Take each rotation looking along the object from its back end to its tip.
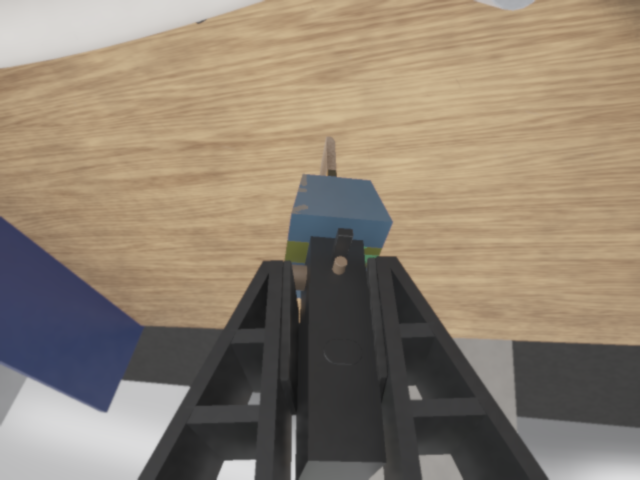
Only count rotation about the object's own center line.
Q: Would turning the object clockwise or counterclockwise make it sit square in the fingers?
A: Counterclockwise
